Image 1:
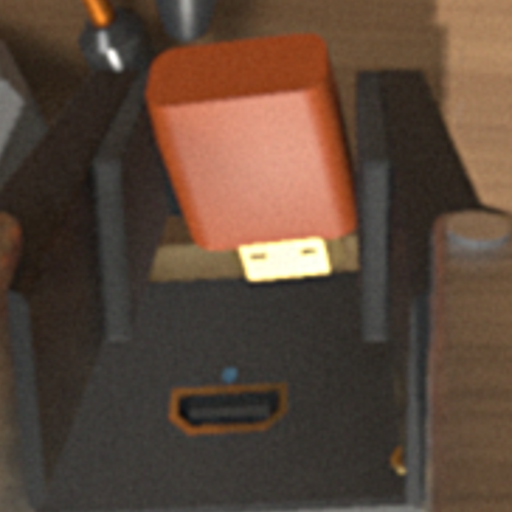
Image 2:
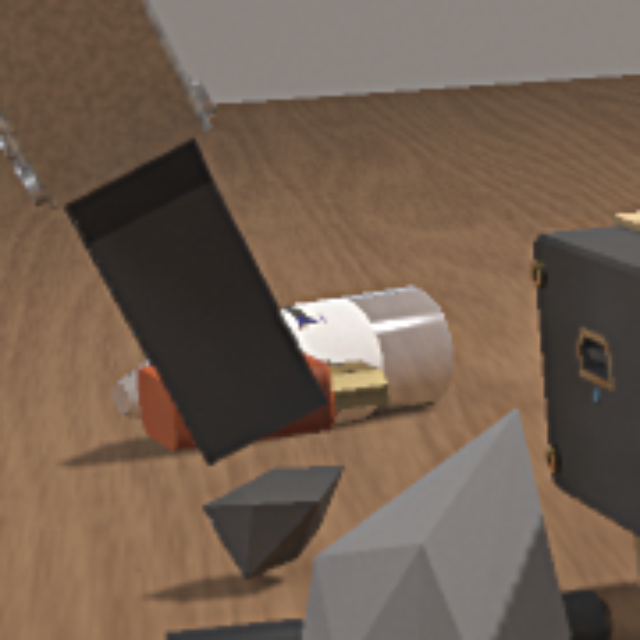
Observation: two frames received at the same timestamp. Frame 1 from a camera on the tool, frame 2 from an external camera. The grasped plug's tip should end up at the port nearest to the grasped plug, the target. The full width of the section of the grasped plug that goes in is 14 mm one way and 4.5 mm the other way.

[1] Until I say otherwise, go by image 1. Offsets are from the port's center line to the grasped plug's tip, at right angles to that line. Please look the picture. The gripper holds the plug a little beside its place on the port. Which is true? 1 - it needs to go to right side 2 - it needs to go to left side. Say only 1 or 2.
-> 2
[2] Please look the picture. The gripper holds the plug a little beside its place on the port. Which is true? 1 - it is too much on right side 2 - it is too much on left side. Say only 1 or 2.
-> 1
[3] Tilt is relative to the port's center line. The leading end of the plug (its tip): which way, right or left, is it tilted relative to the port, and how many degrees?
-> Right, 5°
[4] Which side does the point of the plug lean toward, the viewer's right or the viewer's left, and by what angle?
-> The viewer's right, 5°
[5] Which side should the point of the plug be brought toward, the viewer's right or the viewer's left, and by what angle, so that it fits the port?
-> The viewer's left, 5°
